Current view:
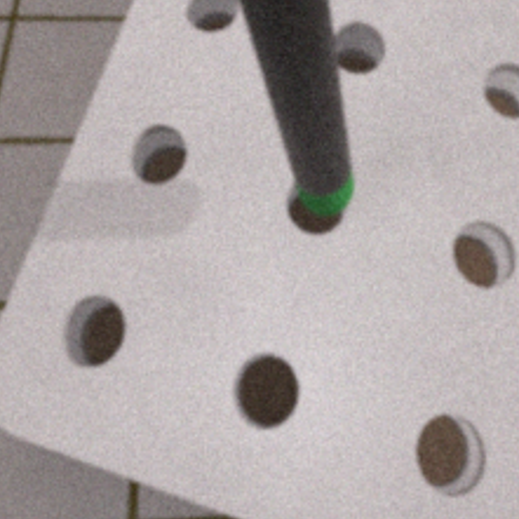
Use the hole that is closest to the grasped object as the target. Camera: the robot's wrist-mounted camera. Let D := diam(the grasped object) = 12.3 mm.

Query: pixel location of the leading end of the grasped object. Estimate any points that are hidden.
[326, 187]

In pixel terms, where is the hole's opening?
[316, 202]

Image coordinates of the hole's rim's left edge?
[285, 202]

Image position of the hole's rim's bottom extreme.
[316, 234]

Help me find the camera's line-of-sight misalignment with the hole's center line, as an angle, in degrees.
11 deg

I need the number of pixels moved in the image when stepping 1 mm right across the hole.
4.4

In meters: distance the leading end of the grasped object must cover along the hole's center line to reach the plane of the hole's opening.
Can't tell exactly when looking along the axis: probably 0.0060 to 0.0270 m. A look from the side would settle it.

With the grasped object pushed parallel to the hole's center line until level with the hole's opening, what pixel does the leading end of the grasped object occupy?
[324, 197]

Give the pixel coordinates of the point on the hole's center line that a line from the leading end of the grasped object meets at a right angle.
[317, 192]

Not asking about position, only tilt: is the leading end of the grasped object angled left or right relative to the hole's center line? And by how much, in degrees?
right, 6 deg

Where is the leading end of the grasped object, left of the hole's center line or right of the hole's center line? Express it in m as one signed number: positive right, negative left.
0.0020

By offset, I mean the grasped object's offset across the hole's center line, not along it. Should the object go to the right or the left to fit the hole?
It should go to the left.

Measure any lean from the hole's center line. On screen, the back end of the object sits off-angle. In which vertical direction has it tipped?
Up

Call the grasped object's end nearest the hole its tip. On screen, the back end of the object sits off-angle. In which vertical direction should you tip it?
Down

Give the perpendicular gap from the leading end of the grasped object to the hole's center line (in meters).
0.0023 m

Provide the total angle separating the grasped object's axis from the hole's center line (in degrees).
8 deg
